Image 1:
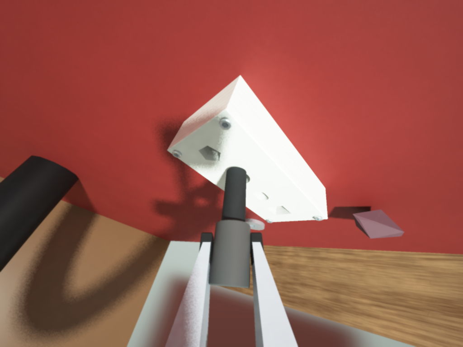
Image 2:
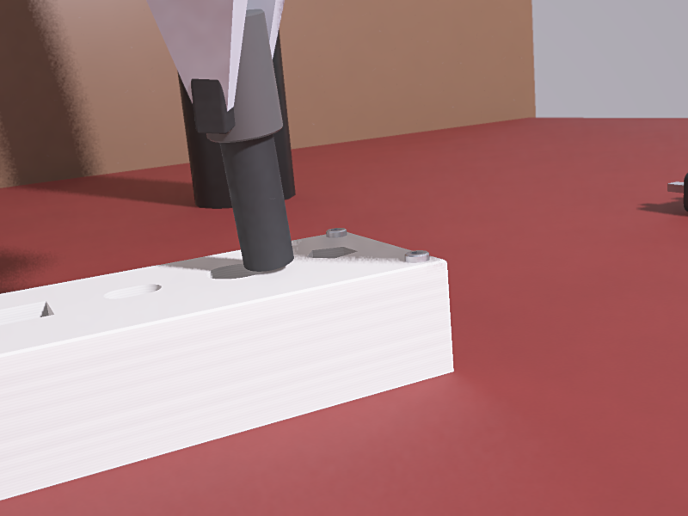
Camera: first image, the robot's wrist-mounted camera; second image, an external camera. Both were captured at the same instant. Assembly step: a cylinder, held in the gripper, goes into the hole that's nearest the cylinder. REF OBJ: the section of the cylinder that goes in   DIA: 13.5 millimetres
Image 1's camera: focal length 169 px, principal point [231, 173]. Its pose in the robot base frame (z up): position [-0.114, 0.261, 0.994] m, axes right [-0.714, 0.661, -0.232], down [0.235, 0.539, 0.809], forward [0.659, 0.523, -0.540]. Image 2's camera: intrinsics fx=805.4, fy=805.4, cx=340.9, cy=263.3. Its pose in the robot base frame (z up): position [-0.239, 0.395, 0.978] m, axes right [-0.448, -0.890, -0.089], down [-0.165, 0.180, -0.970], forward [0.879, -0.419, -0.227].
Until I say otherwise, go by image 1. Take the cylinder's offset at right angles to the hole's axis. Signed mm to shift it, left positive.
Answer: -2.3 mm

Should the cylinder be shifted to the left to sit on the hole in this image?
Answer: No

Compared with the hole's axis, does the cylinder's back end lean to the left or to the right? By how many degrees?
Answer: right, 9°

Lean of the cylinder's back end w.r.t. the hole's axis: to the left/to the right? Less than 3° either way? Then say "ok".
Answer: right

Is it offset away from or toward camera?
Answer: Toward

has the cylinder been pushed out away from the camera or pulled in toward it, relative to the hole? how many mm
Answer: pulled in toward the camera, 8.7 mm
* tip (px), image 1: [236, 172]
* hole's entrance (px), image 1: [238, 177]
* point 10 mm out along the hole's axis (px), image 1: [235, 189]
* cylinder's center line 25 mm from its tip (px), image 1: [234, 208]
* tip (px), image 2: [268, 261]
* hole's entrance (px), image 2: [237, 271]
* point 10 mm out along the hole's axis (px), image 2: [232, 234]
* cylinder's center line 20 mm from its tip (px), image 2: [255, 189]
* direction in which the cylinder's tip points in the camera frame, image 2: [0.13, 0.92, 0.37]
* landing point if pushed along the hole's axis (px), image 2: [269, 269]
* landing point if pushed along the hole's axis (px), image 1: [237, 170]

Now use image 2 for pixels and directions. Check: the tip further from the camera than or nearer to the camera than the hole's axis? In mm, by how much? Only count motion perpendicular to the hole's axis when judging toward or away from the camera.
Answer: nearer, 2.4 mm

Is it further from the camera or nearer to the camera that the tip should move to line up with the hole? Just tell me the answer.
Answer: further
